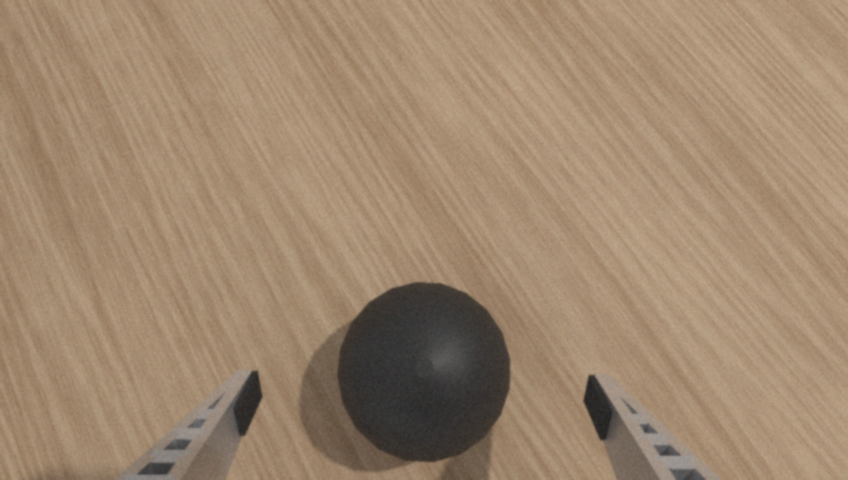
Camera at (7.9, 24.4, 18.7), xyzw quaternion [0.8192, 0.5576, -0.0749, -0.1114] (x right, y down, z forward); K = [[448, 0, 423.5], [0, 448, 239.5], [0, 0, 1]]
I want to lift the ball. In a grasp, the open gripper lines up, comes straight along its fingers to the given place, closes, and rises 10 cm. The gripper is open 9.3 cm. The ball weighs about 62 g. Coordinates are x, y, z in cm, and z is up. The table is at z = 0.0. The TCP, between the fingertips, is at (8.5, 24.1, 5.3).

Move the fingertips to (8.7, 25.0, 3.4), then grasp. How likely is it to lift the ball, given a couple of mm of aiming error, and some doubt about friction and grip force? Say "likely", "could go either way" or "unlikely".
likely

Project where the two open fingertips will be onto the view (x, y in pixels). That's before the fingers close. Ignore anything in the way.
(309, 377) and (593, 380)

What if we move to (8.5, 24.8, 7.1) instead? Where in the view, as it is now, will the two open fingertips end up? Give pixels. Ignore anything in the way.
(260, 376) and (635, 380)

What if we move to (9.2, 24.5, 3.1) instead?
(299, 397) and (582, 401)

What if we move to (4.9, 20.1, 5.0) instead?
(104, 318) and (410, 322)

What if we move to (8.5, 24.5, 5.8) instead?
(264, 379) and (602, 383)

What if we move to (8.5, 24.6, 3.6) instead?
(293, 375) and (580, 378)

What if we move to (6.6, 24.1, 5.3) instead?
(243, 322) and (556, 326)

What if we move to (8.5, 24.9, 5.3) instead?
(285, 373) and (607, 377)

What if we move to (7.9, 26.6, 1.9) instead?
(353, 337) and (606, 340)
